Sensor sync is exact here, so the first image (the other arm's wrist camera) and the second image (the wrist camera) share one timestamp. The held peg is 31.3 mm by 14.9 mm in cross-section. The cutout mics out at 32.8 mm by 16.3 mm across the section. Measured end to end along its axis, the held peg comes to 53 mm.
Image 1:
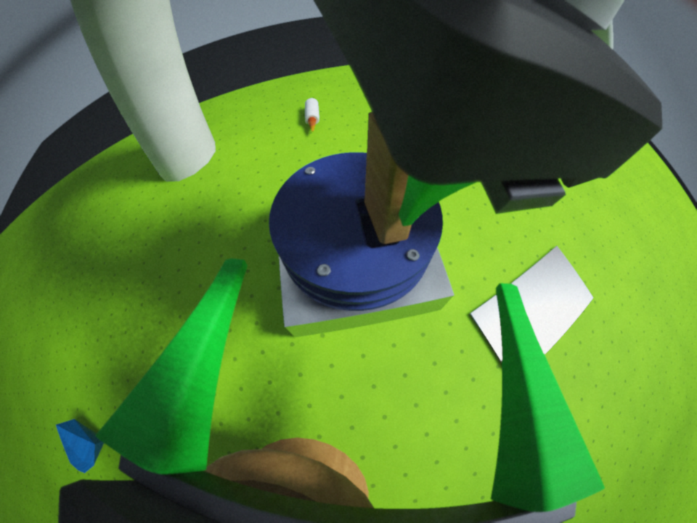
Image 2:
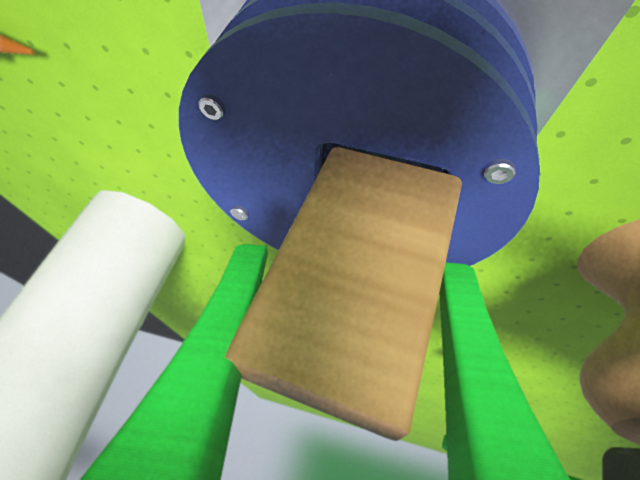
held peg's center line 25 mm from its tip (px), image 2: (360, 266)
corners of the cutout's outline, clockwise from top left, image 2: (319, 142), (453, 173), (432, 213), (317, 186)
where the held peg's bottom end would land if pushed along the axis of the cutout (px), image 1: (384, 222)
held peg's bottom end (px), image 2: (390, 183)
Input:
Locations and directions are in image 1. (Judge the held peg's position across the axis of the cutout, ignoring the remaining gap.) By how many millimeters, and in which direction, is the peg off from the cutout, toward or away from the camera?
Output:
1.4 mm toward the camera
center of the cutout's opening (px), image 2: (378, 180)
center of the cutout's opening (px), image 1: (376, 219)
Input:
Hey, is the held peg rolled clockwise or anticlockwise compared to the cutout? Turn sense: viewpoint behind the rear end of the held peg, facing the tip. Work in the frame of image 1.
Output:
anticlockwise
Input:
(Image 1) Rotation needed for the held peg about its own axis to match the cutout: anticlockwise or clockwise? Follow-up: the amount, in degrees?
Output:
3 deg clockwise
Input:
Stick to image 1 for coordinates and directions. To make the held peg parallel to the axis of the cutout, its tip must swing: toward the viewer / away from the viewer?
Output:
away
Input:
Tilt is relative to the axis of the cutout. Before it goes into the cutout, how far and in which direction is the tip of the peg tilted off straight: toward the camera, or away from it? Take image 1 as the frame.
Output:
5° toward the camera
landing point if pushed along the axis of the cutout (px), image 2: (392, 173)
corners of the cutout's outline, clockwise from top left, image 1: (355, 198), (383, 194), (399, 242), (368, 247)
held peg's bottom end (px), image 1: (385, 218)
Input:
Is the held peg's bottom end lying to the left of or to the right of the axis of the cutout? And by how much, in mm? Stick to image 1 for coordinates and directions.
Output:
4.5 mm right
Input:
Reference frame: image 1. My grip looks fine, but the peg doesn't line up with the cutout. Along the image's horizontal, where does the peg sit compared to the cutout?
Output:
To the right of it.
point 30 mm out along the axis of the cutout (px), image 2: (353, 281)
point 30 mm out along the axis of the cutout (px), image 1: (380, 179)
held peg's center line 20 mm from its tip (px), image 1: (389, 189)
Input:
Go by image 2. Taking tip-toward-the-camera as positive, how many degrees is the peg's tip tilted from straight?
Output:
-2 degrees
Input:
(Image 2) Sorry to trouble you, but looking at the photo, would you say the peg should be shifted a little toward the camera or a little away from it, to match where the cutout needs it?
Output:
away
